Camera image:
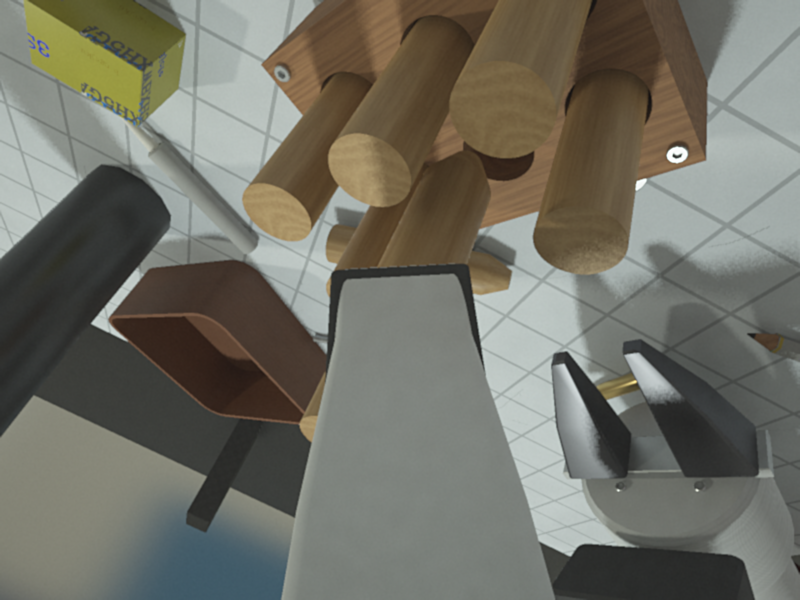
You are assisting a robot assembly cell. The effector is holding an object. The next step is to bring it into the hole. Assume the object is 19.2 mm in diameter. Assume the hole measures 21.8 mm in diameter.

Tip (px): (466, 163)
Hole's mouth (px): (498, 151)
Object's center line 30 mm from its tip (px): (435, 236)
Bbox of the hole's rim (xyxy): [463, 119, 534, 181]
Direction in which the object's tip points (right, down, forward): [0.33, -0.74, 0.58]
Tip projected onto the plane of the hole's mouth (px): (479, 133)
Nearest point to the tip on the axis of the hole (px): (486, 182)
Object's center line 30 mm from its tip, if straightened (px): (435, 236)

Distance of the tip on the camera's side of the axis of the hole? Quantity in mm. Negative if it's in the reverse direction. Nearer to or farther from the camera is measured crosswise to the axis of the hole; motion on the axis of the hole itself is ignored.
4
